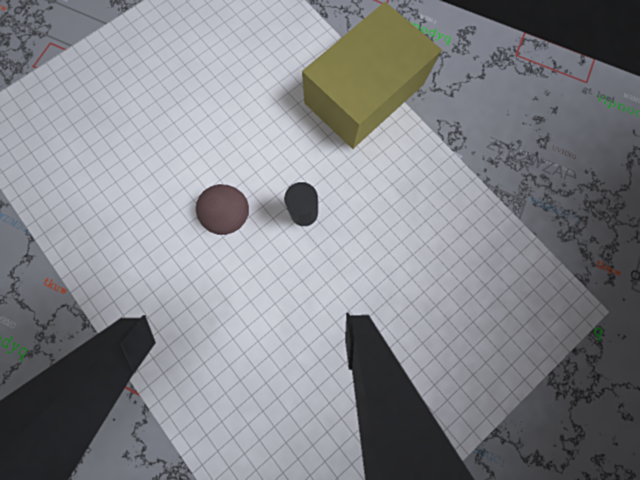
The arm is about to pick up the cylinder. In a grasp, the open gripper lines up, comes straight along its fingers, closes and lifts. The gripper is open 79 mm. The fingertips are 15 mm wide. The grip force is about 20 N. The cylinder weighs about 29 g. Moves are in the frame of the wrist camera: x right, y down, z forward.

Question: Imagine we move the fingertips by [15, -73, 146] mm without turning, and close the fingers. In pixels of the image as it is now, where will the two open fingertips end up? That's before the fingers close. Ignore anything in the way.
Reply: [264, 201] and [346, 200]

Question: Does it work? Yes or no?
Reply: Yes

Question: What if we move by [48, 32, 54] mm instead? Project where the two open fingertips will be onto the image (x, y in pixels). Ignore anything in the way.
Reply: [287, 351] and [415, 349]

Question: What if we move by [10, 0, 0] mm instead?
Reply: [176, 329] and [369, 326]

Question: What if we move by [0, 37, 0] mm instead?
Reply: [151, 420] and [345, 417]

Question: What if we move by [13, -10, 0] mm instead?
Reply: [184, 303] and [377, 301]

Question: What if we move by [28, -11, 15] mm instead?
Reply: [233, 295] and [403, 293]

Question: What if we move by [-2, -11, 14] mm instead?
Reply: [165, 295] and [337, 293]

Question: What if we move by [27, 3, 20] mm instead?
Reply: [233, 321] and [396, 319]

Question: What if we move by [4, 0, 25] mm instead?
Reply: [192, 311] and [348, 309]
